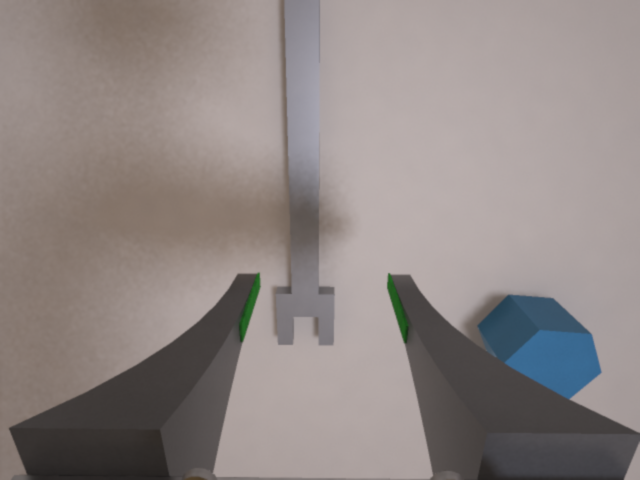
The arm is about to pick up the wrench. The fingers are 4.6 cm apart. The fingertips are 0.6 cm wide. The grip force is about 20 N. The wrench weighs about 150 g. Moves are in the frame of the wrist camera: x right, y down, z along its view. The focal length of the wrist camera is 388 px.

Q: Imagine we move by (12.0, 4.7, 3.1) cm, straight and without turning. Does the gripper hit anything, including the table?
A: No.
